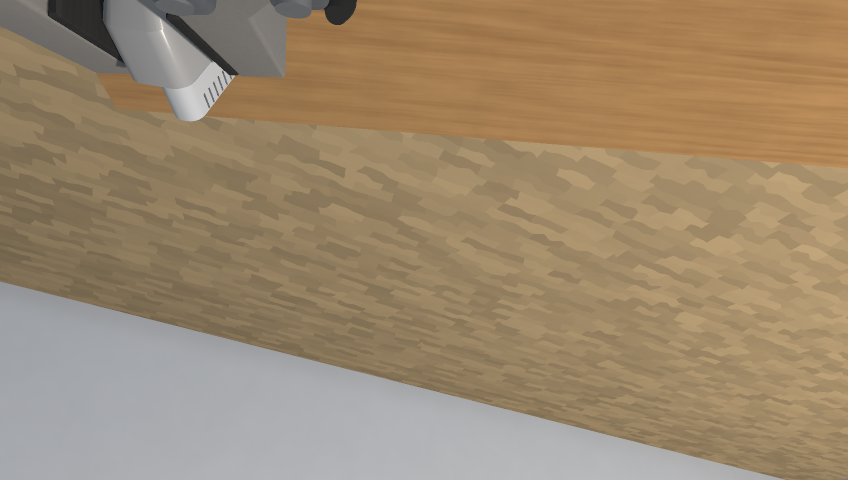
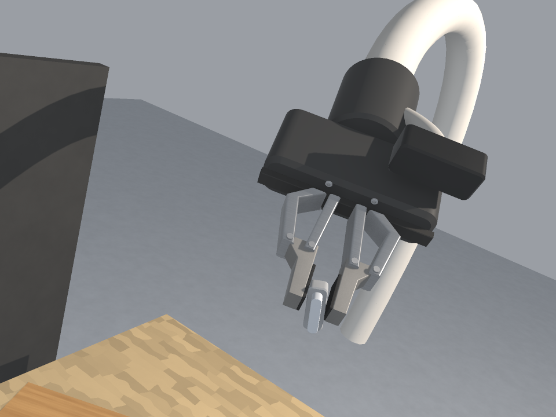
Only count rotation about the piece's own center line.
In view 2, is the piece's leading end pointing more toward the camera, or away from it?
toward
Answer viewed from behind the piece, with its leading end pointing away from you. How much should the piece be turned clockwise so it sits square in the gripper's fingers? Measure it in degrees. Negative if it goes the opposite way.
-13
